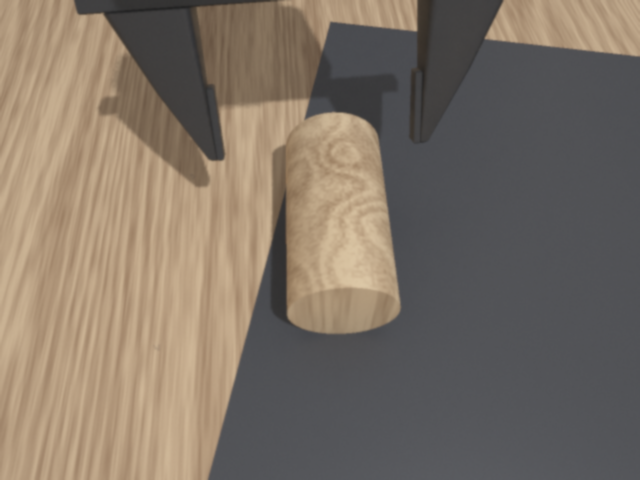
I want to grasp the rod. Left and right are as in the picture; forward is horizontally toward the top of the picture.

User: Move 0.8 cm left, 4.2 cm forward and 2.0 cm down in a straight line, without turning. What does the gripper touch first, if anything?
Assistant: Nothing
